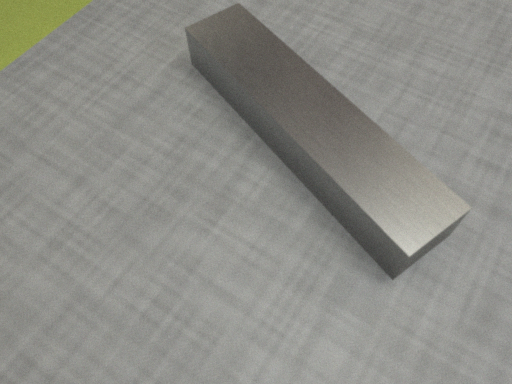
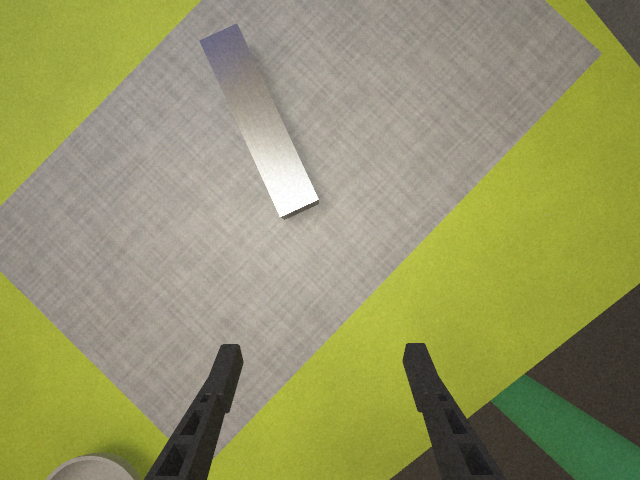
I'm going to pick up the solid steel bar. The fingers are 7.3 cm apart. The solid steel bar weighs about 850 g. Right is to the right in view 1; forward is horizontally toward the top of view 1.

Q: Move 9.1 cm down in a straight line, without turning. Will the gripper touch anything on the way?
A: No
